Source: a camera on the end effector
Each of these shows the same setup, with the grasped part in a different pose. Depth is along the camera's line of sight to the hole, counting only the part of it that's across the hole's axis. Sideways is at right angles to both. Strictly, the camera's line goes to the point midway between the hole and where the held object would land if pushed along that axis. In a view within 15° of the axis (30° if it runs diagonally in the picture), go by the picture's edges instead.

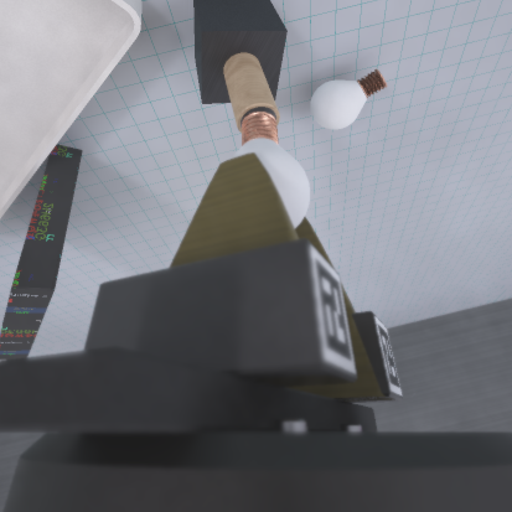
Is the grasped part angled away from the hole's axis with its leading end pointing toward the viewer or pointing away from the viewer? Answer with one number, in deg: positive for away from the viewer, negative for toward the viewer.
-3
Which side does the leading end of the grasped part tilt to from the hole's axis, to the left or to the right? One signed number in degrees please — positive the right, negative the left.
11
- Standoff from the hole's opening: 1.2 mm

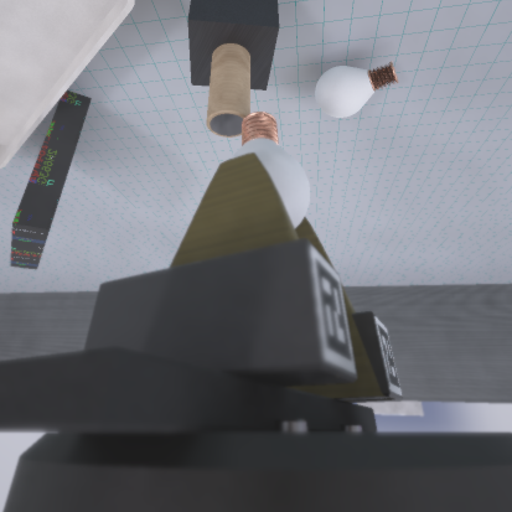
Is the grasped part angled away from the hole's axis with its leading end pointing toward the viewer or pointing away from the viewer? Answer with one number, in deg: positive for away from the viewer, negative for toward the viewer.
6
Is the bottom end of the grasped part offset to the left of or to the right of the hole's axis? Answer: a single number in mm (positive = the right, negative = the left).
10.6
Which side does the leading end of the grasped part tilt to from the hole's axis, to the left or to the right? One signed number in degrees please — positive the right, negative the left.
-1
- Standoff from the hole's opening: 0.7 mm

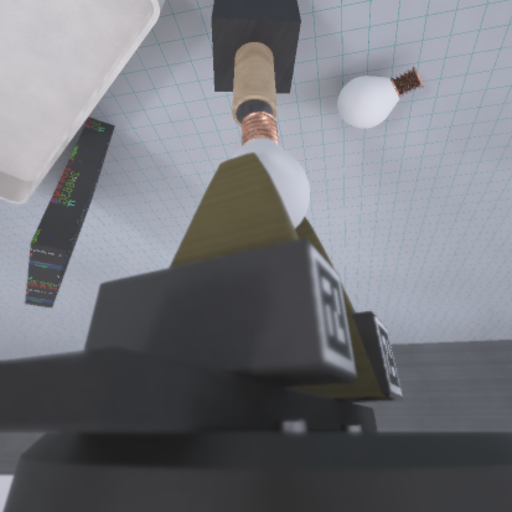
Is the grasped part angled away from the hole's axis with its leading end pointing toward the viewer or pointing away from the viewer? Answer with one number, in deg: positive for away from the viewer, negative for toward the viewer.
-4
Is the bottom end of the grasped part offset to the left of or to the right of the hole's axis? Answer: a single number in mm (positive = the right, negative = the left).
1.5
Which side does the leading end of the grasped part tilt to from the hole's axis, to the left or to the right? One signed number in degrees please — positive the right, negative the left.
-1
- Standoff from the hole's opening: 1.4 mm

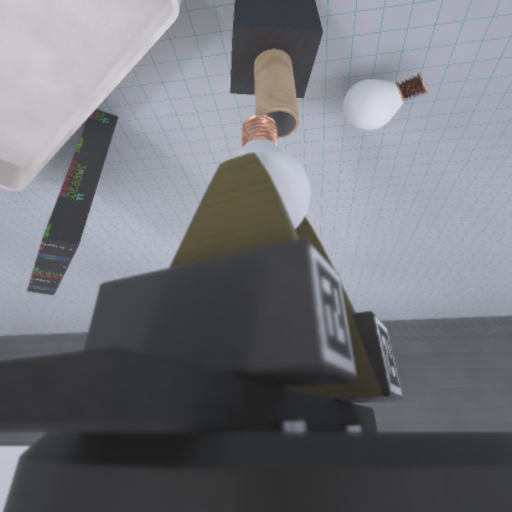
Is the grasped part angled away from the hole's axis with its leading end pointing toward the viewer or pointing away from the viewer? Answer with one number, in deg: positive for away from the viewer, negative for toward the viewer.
3
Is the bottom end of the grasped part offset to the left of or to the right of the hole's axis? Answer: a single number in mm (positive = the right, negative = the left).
-6.4
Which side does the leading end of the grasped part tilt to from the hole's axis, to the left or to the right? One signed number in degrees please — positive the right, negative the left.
0
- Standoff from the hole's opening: 1.6 mm

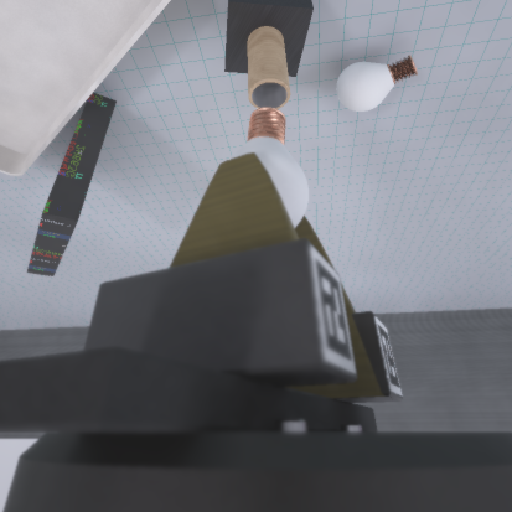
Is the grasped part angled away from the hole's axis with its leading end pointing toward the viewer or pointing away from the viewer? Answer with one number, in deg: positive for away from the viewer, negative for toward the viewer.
-6
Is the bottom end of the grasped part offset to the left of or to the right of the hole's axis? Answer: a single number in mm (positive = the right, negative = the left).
-0.9
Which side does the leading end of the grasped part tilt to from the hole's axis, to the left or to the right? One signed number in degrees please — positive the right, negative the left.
7
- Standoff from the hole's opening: 12.8 mm

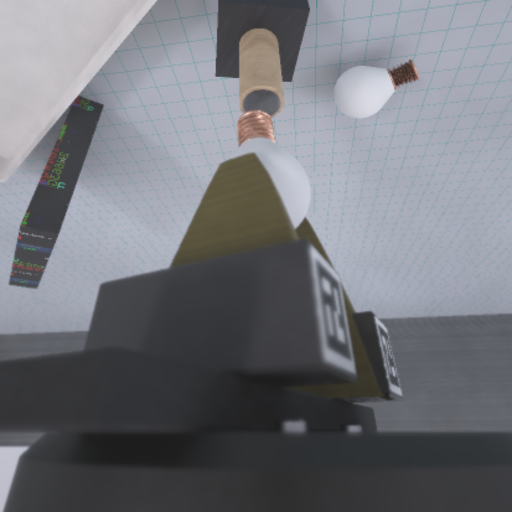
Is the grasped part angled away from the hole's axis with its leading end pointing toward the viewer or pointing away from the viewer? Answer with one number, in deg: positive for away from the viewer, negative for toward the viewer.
-2
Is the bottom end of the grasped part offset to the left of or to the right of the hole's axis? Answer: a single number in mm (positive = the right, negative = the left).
-2.6
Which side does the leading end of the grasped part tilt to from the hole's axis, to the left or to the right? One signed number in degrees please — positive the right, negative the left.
-3
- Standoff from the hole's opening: 3.3 mm

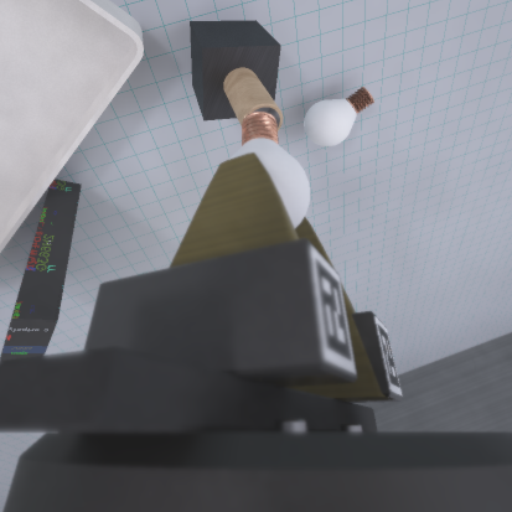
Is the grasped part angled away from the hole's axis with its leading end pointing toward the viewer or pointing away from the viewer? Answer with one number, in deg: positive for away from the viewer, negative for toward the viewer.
-7
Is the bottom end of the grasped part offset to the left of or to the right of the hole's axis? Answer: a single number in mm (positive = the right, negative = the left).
-1.2
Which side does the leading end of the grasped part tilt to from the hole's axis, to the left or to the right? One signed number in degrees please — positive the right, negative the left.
19
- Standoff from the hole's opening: 4.9 mm
